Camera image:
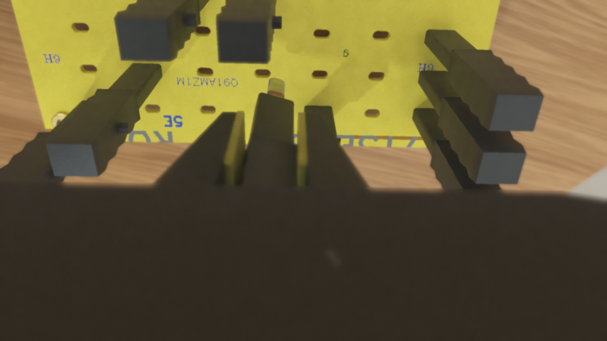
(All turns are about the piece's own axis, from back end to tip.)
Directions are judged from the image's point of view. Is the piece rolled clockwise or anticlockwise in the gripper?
clockwise
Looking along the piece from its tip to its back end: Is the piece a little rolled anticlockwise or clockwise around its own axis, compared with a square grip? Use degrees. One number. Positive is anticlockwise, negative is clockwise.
15.3
